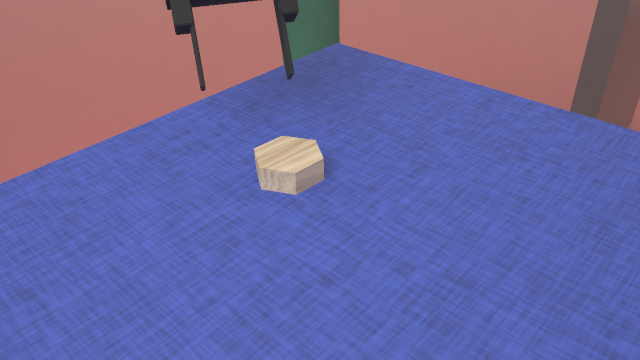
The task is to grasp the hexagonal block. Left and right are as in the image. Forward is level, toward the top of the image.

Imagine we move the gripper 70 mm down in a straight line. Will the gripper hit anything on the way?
Yes.
